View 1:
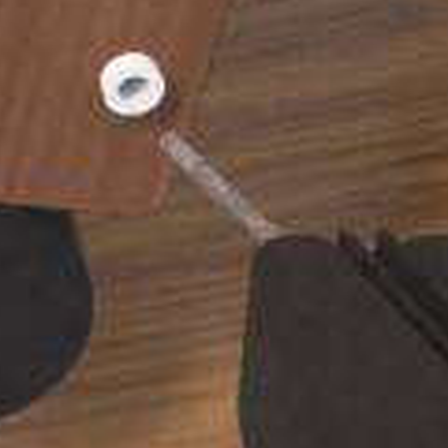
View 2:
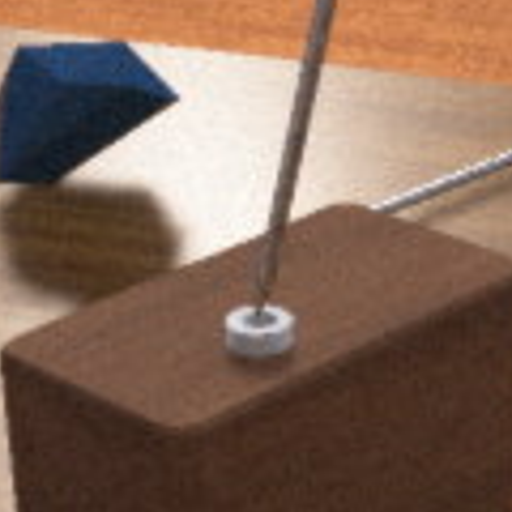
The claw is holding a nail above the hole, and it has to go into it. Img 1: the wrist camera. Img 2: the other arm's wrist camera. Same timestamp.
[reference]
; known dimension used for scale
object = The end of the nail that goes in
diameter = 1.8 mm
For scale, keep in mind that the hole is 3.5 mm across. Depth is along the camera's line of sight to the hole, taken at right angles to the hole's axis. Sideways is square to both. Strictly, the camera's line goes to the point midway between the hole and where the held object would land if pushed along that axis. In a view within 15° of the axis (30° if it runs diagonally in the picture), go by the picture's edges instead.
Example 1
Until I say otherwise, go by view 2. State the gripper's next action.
Swing the nail's rear end 14° to the left and 16° nearer to the camera, pivoting on its tip. Move the nail 4.9 mm further from the camera. Then slide it straight in.
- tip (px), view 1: [162, 134]
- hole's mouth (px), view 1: [134, 90]
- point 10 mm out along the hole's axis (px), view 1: [152, 146]
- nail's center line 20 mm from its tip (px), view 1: [216, 186]
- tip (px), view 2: [256, 317]
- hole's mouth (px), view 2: [258, 319]
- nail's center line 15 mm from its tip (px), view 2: [293, 150]
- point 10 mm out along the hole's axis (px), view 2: [255, 217]
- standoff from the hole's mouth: 2.5 mm
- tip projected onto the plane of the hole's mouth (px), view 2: [257, 343]
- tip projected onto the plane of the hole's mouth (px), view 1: [157, 121]
